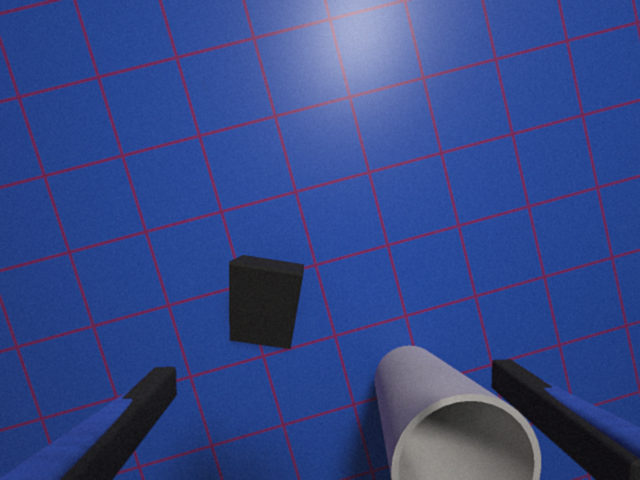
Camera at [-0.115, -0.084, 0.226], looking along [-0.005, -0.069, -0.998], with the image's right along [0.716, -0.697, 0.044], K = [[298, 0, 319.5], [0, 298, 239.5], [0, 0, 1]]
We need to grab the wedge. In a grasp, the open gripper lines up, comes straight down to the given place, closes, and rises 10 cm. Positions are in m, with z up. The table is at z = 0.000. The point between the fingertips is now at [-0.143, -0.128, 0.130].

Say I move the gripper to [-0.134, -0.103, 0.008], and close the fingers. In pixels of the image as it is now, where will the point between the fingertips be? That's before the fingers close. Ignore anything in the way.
[306, 261]

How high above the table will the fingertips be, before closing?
0.008 m

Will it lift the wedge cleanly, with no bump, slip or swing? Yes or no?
No

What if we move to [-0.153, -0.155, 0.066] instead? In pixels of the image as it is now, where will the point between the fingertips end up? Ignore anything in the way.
[347, 364]

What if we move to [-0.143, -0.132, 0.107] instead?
[339, 356]
